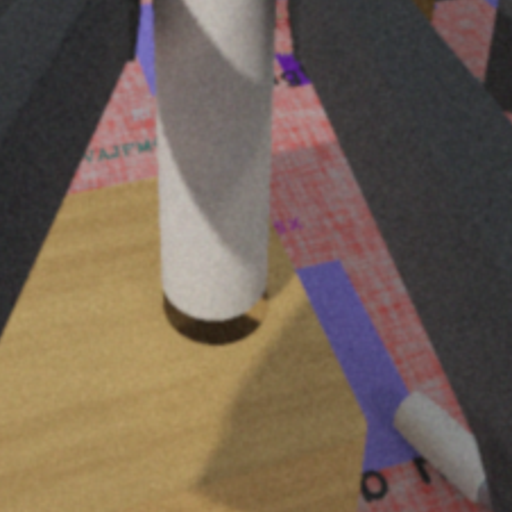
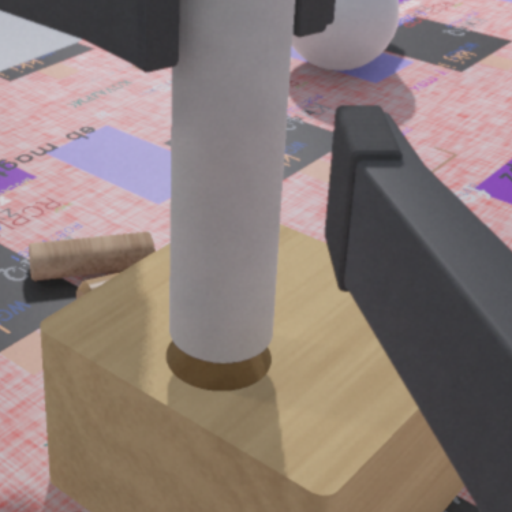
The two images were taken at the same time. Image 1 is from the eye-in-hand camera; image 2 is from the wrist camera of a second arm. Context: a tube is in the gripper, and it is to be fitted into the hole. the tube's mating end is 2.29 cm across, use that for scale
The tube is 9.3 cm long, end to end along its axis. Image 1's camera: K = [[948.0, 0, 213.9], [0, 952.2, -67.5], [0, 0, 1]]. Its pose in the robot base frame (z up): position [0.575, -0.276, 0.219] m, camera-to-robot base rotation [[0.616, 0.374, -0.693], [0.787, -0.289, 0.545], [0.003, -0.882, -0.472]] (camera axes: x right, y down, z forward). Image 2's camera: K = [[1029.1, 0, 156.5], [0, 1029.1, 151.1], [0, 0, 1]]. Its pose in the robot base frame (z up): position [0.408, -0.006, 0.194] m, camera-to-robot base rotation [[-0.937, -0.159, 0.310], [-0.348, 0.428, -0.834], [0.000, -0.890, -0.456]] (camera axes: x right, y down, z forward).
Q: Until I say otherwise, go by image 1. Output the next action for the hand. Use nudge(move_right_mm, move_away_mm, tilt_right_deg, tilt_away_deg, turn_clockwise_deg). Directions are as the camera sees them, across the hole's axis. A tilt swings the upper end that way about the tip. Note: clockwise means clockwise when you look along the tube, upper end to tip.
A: nudge(0.3, -0.1, 0, 0, 0)
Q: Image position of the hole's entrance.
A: (215, 300)
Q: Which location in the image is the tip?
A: (214, 279)
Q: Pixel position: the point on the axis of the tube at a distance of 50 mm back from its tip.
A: (214, 96)
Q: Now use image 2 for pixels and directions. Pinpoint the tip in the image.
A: (220, 333)
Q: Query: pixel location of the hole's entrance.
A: (218, 356)
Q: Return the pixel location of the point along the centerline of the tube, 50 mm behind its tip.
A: (228, 129)
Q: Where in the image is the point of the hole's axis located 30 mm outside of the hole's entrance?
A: (222, 242)
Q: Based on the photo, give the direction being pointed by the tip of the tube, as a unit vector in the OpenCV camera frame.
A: [0.00, 0.89, 0.45]
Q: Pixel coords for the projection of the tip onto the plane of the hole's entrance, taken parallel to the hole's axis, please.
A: (220, 356)
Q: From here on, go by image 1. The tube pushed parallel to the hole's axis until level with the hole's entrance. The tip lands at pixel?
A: (214, 299)
